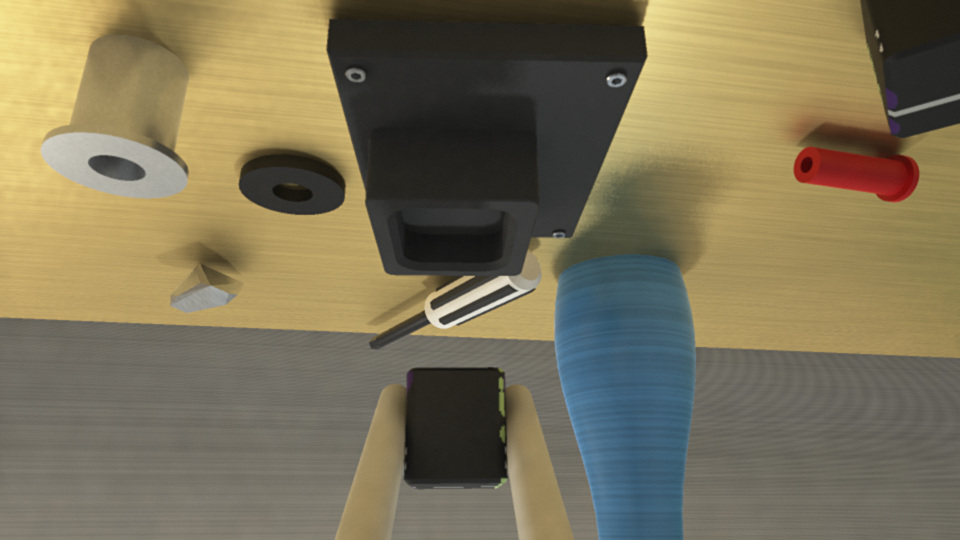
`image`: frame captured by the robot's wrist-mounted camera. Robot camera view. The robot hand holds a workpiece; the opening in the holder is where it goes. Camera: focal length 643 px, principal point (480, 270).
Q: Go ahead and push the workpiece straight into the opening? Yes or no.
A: Yes. It's lined up and straight, so guide it straight in.

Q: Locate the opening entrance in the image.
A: (453, 243)

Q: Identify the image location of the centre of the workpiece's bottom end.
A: (456, 380)

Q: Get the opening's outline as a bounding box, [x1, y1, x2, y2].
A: [392, 211, 512, 269]

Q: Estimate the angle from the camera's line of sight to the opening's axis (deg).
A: 66.7

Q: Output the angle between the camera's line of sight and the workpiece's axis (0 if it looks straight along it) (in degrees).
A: 78.9

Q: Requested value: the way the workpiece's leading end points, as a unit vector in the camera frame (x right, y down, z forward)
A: [-0.01, -0.93, 0.36]

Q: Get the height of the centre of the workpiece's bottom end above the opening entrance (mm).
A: 37.9

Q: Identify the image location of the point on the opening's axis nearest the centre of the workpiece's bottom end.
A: (451, 381)

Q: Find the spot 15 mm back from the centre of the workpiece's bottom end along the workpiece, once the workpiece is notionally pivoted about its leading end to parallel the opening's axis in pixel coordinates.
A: (455, 442)

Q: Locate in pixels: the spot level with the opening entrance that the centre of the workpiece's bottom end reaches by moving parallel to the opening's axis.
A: (457, 240)
